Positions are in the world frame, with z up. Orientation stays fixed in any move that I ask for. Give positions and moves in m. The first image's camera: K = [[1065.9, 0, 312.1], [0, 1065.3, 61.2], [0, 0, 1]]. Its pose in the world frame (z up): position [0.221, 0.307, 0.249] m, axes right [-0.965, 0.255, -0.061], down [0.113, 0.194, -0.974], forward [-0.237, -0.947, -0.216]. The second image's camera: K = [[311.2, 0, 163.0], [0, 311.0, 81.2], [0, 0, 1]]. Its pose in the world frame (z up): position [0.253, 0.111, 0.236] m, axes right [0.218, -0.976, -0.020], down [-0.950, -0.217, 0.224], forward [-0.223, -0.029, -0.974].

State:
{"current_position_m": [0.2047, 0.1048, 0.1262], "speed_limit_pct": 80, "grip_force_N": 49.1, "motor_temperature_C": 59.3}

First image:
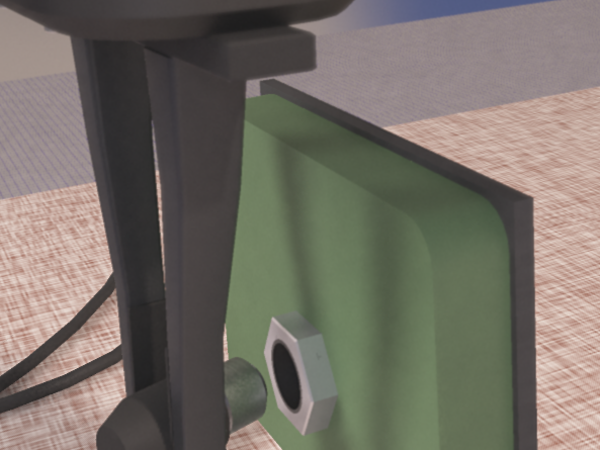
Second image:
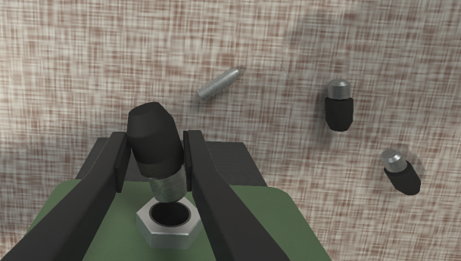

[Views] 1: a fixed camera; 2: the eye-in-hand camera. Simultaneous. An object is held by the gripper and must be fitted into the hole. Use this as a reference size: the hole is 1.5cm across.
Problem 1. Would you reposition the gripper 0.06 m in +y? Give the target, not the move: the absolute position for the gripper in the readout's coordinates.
[0.2047, 0.1648, 0.1262]
